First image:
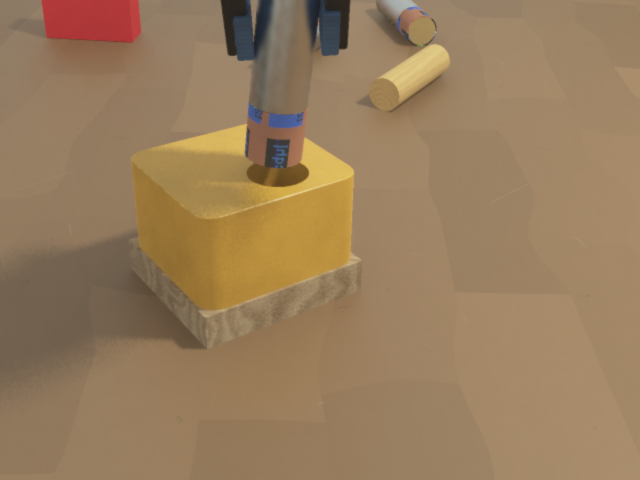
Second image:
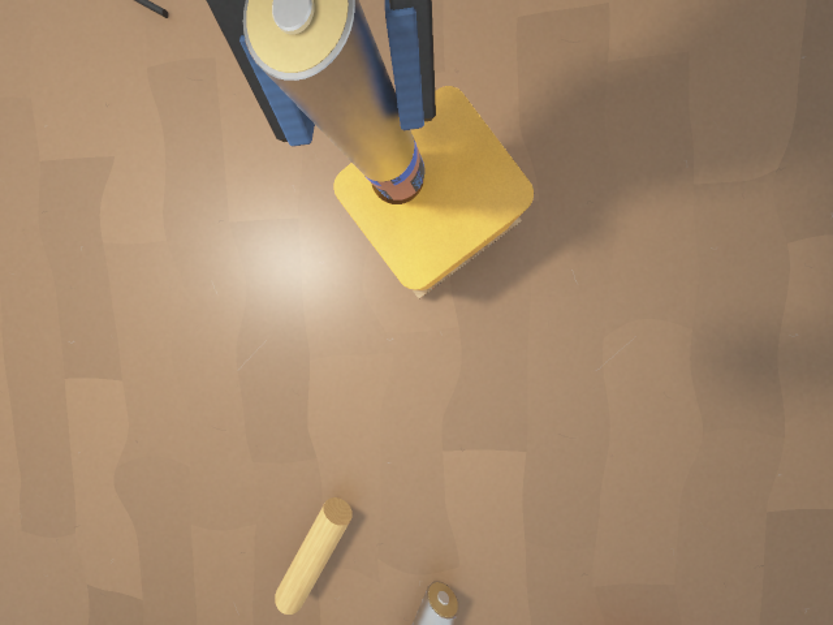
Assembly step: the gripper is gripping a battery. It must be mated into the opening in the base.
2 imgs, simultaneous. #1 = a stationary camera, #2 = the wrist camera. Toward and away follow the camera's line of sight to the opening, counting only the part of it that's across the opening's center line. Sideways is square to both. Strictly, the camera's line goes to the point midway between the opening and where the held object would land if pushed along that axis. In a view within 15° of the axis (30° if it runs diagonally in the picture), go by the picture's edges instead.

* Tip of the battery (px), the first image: (273, 155)
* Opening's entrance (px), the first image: (277, 172)
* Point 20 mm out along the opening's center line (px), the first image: (277, 122)
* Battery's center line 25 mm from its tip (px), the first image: (279, 91)
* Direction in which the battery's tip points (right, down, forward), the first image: [-0.12, 0.85, 0.51]
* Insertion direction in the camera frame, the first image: [-0.02, 0.86, 0.52]
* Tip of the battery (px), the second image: (399, 173)
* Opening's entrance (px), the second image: (397, 176)
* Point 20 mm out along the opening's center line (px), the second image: (388, 154)
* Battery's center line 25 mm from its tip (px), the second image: (379, 142)
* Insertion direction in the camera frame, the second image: [0.10, -0.07, 0.99]
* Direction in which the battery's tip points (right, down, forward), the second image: [0.19, -0.07, 0.98]
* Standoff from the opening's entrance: 6 mm
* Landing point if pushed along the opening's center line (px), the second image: (401, 179)
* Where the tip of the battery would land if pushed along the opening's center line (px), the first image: (273, 170)
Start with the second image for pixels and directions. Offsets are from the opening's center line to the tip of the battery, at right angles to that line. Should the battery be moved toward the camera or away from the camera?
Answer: away from the camera
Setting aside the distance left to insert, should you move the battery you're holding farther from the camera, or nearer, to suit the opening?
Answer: Farther
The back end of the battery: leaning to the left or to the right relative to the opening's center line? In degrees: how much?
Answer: 5° left
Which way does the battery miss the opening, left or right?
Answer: right
